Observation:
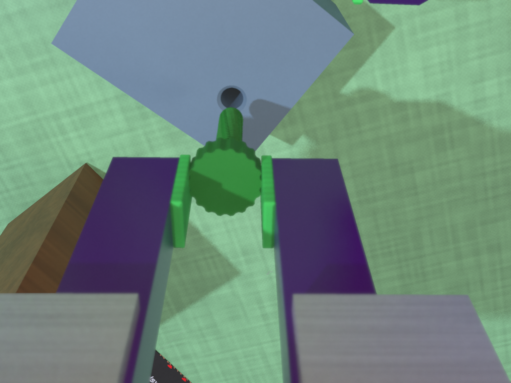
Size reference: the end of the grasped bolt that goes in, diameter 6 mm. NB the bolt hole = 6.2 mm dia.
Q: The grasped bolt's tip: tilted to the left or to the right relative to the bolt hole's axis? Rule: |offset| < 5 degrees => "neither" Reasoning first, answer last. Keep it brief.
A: Tip at (231, 118)
30 mm back along its center line: (226, 167)
If it were straight, that would be at (227, 174)
The difference has a component of 1.5 px to the left
At about 4.94 px/mm, that's 1.5 / 4.94 = 0.3 mm
Its rear end leans asin(0.3 / 30) = 1° that way, so its tip points to the right
Final answer: neither
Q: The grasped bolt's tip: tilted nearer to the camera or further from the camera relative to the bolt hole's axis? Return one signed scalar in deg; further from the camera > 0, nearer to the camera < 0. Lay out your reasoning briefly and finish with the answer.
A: If it were straight, the grasped bolt would be seen about 22° from end-on
It's seen about 19° from end-on
Its rear end leans 22 - 19 = 3° nearer to the camera, so its tip points further from the camera
Final answer: +3
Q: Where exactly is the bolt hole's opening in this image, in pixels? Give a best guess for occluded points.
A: (231, 99)
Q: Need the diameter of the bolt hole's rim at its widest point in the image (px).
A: 23
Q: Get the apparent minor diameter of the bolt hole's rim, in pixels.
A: 21
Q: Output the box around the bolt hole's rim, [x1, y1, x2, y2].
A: [220, 88, 243, 110]
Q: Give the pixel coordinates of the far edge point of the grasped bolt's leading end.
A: (230, 129)
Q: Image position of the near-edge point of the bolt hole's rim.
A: (232, 88)
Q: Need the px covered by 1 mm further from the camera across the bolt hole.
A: 3.5
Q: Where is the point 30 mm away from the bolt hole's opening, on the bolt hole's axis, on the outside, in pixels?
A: (228, 146)
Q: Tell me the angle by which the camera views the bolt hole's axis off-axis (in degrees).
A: 21
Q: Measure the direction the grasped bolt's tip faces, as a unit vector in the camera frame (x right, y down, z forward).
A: [-0.01, -0.45, 0.89]
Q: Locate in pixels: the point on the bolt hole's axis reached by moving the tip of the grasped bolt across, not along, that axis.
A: (230, 120)
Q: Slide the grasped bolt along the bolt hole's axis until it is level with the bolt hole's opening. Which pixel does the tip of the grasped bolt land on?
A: (232, 97)
